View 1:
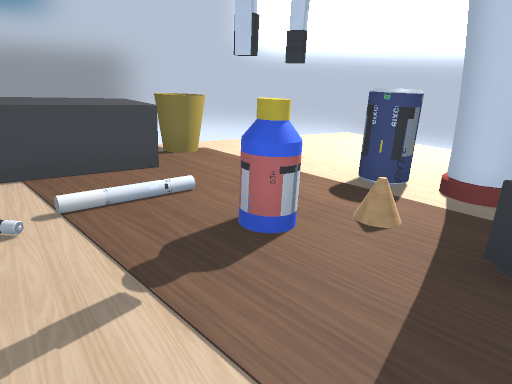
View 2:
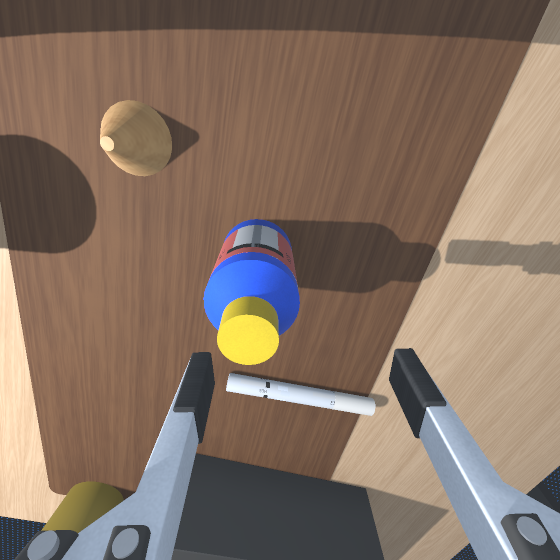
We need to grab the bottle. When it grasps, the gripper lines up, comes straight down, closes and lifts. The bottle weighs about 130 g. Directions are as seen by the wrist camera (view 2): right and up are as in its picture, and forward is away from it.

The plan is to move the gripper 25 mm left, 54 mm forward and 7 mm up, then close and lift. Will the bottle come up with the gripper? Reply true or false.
true

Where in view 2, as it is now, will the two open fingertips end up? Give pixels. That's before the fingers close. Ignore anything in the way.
(188, 326) and (309, 324)

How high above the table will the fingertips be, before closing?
85 mm

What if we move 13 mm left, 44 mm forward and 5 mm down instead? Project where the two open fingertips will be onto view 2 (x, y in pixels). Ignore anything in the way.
(206, 353) and (334, 351)

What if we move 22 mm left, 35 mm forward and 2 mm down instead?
(181, 350) and (317, 348)
